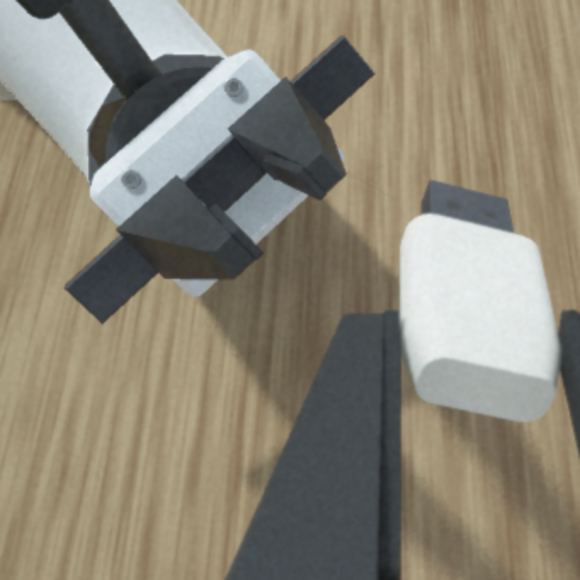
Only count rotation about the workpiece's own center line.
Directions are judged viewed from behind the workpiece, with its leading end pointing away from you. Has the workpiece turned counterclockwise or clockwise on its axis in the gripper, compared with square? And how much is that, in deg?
Clockwise, 16°
